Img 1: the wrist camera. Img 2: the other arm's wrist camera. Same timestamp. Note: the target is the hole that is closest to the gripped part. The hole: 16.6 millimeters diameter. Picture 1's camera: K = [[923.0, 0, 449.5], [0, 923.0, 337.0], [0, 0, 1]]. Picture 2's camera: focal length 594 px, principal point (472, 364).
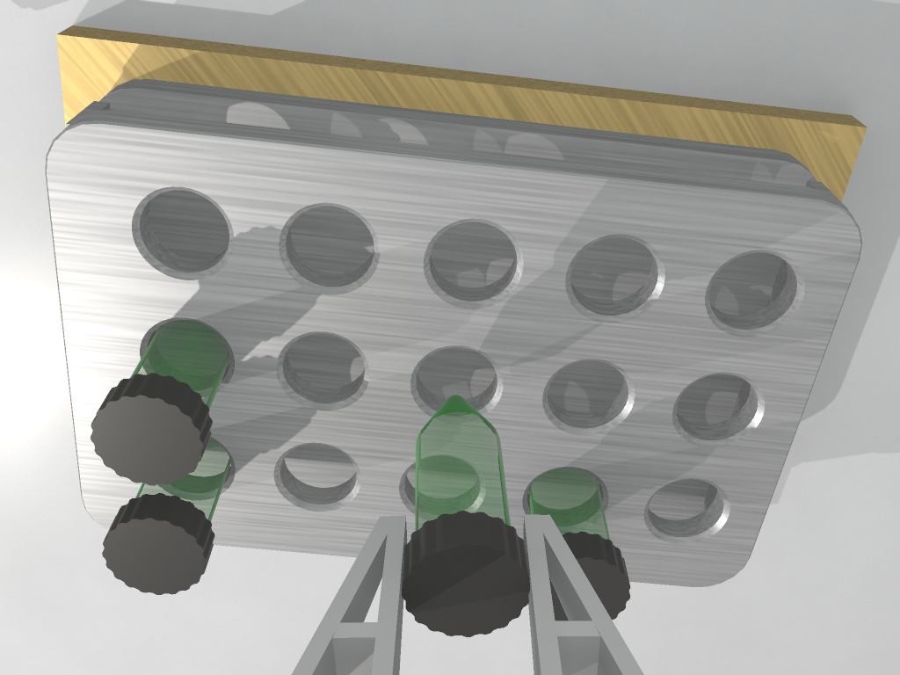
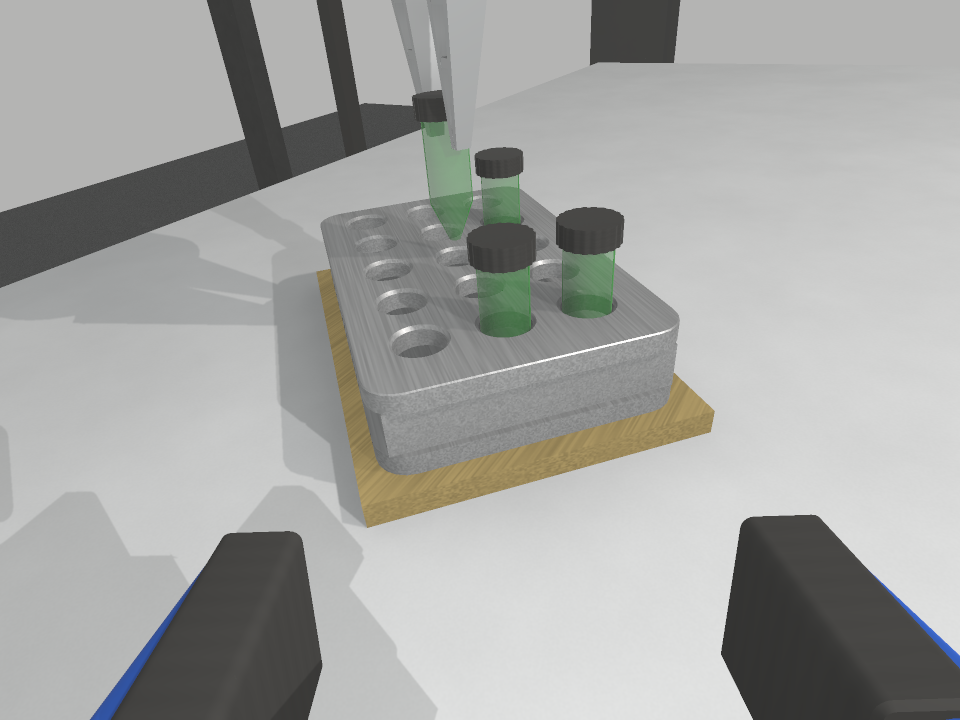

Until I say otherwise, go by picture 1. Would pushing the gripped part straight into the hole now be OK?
Yes. It's lined up and straight, so guide it straight in.
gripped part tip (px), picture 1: (455, 403)
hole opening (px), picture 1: (456, 385)
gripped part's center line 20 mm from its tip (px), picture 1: (459, 467)
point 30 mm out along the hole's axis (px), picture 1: (456, 479)
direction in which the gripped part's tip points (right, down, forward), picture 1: [-0.03, -0.51, 0.86]
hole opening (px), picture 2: (457, 255)
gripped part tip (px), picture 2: (455, 238)
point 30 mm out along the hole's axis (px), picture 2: (450, 176)
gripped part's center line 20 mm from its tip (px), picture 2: (450, 184)
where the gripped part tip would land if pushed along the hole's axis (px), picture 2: (457, 256)
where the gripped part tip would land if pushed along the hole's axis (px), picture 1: (455, 383)
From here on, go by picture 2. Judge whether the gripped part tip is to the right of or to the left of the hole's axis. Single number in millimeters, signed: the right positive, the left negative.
0
